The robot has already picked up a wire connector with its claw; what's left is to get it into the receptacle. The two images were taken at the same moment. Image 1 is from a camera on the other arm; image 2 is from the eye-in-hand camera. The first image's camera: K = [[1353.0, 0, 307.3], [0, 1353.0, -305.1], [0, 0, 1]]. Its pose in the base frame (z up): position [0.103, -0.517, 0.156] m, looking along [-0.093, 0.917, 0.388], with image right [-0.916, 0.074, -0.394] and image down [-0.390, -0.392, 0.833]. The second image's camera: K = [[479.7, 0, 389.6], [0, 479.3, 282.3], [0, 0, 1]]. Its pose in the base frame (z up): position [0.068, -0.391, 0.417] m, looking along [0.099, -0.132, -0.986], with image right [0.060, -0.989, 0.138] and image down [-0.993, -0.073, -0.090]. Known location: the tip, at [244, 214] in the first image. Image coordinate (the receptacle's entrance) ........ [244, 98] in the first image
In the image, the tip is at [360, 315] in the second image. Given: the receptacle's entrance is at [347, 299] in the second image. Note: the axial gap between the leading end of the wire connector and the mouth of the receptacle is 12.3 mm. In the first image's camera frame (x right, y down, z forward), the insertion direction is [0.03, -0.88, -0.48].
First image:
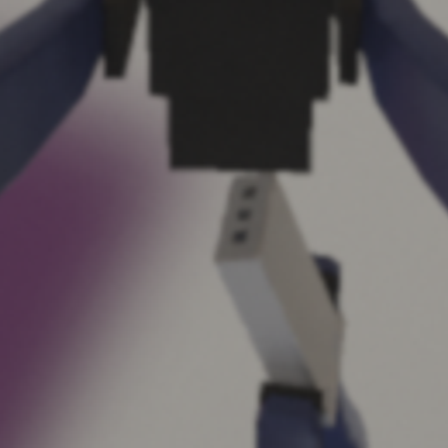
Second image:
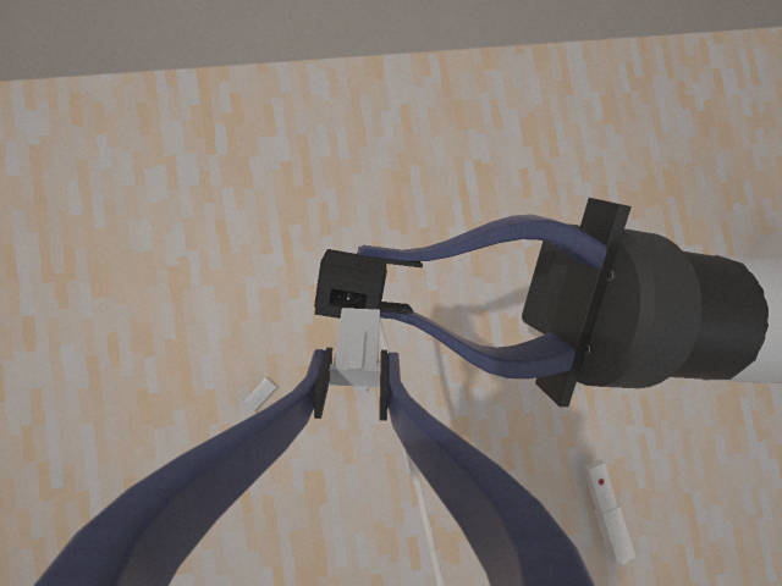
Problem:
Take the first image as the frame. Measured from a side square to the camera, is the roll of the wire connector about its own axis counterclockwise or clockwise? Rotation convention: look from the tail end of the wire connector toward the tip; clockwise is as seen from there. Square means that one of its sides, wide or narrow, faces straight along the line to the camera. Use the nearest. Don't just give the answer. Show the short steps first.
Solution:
Across its tip, its midline runs from [221, 216] to [267, 211]
Square to the camera, that would run from [222, 226] to [266, 202]
So it's rolled about 29° counterclockwise
Answer: Counterclockwise

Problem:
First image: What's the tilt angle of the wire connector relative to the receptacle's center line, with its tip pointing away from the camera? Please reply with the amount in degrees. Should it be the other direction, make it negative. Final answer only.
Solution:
3

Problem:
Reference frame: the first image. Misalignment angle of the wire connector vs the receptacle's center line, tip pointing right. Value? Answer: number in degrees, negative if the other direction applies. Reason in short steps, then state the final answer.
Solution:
Tip at [244, 214]
20 mm back along its center line: [297, 332]
If it were straight, that would be at [244, 332]
The difference has a component of 53.6 px right
At about 8.51 px/mm, that's 53.6 / 8.51 = 6.3 mm
Its tail end leans asin(6.3 / 20) = 18° that way, so its tip points left
Answer: -18

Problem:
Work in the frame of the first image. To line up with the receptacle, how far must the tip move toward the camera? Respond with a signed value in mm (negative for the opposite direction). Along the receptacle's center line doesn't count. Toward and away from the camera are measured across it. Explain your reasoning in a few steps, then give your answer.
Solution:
The first image: tip at [244, 214], receptacle at [244, 98]
The second image: tip at [360, 315], receptacle at [347, 299]
Let g be the gap along the axis, d the offset away from the first image's camera, and s the offset to the right in the first image
s ≈ 0.1 mm
In the first image it looks 12.2 mm out along the axis: 0.71 g - 0.71 d = 12.2
In the second image it looks 5.1 mm across the axis (right is positive): -1.0 d + 0.01 s = 5.1
Solving: g = 12.1 mm, d = -5.1 mm
Answer: -5.1
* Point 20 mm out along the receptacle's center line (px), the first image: [244, 224]
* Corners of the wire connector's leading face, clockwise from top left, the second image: [341, 307], [380, 309], [379, 322], [342, 321]
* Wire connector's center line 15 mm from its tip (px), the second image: [357, 347]
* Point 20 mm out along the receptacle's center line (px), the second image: [343, 320]
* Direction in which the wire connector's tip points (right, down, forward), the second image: [0.01, -0.56, 0.83]
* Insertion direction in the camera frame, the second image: [-0.02, -0.27, 0.96]
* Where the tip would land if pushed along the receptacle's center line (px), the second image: [362, 303]
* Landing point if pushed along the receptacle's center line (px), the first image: [245, 134]

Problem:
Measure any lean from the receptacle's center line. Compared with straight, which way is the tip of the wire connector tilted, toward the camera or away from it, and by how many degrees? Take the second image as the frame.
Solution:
Toward the camera, 18°

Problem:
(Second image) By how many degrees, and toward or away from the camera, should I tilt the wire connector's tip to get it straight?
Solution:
18 degrees, away from the camera.

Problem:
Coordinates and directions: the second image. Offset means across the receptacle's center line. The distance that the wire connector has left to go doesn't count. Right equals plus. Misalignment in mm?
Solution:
5.1 mm
